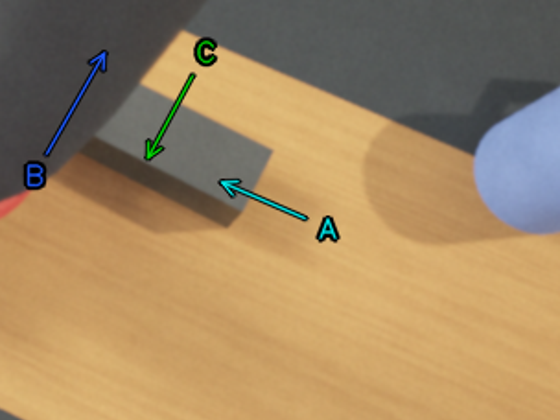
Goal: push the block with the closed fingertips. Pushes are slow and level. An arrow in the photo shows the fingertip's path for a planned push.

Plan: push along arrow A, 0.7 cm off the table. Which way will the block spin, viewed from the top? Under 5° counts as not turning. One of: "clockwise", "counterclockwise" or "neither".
neither
